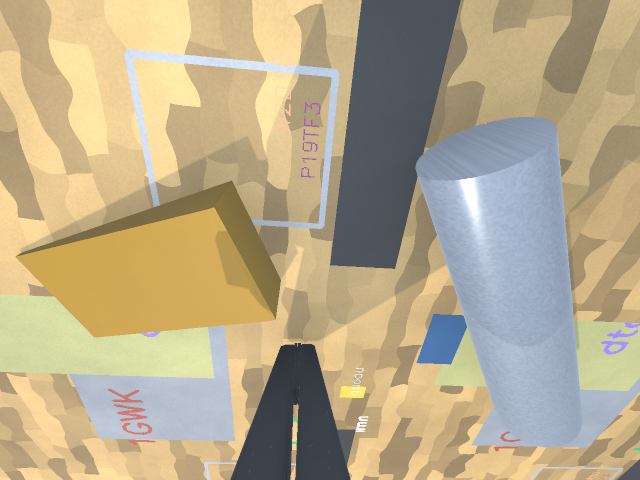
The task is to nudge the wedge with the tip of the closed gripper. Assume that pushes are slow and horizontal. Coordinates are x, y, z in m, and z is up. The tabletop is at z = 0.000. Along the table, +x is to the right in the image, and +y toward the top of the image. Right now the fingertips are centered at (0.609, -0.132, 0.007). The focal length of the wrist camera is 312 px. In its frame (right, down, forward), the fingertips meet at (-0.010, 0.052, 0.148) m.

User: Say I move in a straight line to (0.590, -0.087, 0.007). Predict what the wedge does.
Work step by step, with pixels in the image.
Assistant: The push goes from (298, 350) to (247, 273).
In the image, it goes mostly up.
The center of mass is at (174, 270).
The push's line passes right of the center of mass.
Pushing up, right of the center of mass, turns it counterclockwise.
Answer: It slides, and turns counterclockwise by about 15° (seen from above).
